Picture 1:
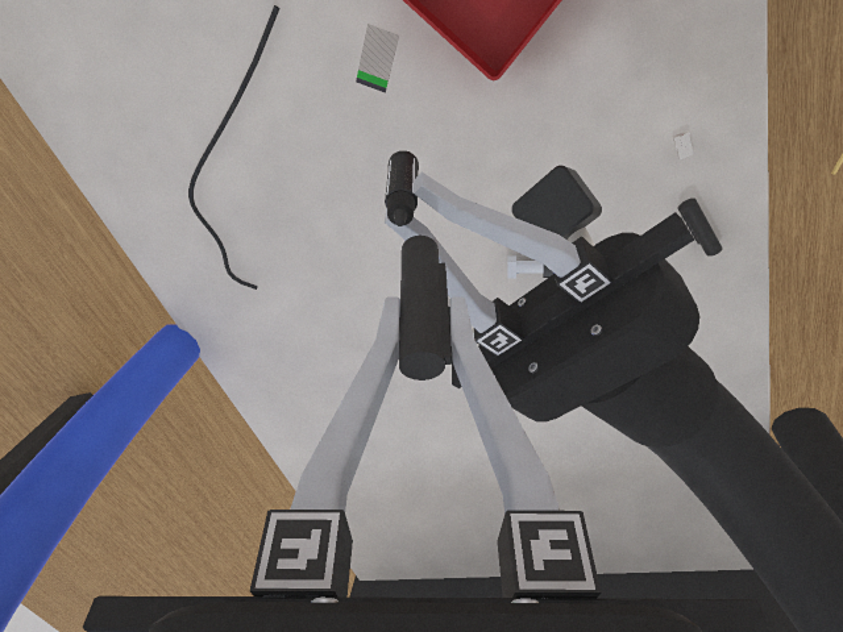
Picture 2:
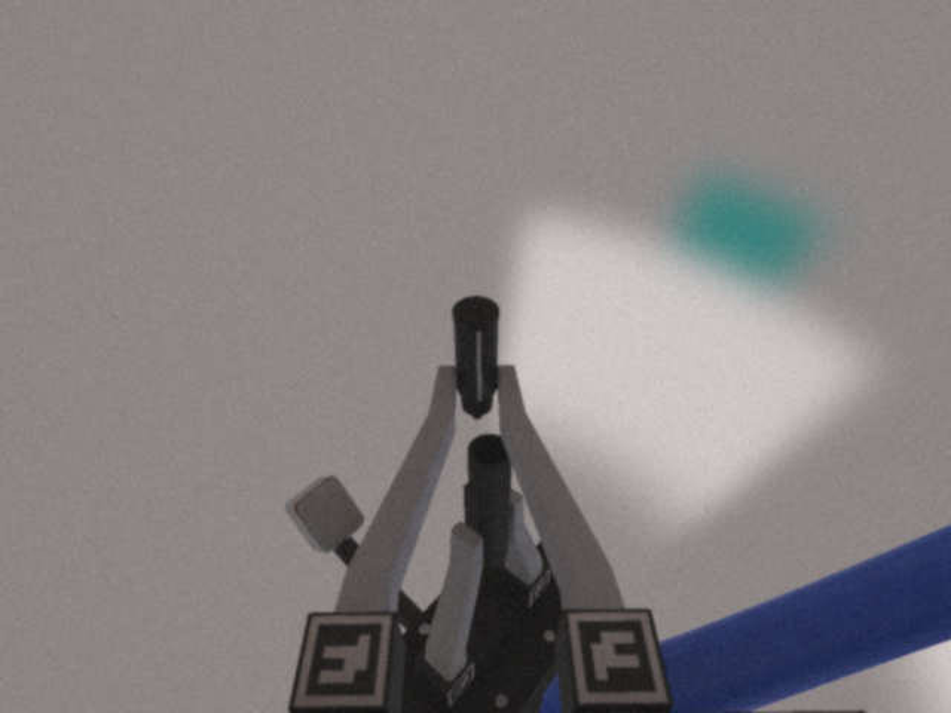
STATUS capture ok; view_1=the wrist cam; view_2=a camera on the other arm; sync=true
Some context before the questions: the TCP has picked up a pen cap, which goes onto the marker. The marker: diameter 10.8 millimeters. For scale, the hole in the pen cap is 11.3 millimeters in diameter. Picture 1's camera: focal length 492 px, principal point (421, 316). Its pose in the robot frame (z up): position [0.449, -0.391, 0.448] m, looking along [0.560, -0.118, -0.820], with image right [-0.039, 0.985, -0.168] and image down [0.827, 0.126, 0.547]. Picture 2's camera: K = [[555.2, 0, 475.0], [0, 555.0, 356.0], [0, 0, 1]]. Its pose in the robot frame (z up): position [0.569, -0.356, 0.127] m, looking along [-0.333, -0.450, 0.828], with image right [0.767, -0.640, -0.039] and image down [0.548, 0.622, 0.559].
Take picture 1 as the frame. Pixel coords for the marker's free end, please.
(399, 222)
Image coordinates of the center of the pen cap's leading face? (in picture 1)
(419, 249)
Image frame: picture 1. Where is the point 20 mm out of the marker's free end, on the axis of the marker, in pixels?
(397, 257)
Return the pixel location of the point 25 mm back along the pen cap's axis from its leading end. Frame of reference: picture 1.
(420, 296)
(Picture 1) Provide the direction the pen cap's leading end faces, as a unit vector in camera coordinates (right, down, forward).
[-0.01, -0.73, 0.69]
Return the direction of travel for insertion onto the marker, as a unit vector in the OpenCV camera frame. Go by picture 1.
[0.01, -0.72, 0.70]
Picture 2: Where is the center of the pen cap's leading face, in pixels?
(489, 449)
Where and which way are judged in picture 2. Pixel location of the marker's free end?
(477, 416)
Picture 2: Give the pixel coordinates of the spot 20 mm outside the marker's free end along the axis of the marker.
(477, 456)
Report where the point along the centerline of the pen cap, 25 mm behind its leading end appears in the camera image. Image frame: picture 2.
(489, 499)
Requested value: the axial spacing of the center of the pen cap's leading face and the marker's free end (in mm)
1.1 mm
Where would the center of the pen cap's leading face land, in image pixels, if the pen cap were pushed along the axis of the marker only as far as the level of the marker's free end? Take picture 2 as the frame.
(490, 447)
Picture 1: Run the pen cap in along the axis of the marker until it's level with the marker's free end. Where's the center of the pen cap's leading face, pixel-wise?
(419, 247)
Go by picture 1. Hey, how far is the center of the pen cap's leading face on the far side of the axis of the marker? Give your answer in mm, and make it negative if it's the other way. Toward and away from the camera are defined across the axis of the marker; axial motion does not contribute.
+10.9
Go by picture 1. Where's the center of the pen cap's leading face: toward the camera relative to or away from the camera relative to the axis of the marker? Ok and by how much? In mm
away, 10.9 mm
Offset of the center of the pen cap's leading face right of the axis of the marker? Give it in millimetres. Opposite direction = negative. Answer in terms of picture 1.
+7.7
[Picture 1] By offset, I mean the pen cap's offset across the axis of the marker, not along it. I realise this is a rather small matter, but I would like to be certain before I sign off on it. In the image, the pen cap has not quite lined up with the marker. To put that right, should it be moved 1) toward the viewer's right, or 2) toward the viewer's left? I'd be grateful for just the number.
2
